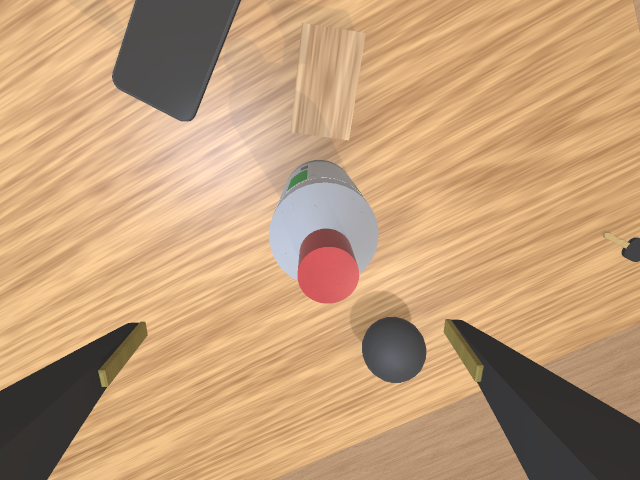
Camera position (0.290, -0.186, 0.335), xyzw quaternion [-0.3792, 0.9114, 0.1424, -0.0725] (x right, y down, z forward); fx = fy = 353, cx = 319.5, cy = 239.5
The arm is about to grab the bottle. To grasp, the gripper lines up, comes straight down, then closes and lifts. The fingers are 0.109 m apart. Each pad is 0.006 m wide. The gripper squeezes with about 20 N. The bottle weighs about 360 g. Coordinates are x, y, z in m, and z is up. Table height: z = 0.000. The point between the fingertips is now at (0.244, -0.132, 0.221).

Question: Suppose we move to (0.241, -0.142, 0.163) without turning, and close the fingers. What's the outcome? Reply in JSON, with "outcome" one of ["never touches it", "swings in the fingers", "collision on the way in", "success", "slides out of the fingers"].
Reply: {"outcome": "success"}

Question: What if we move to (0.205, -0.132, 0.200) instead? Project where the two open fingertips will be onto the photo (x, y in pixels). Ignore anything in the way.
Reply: (239, 354) and (479, 351)

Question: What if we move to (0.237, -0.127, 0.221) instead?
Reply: (153, 348) and (444, 344)
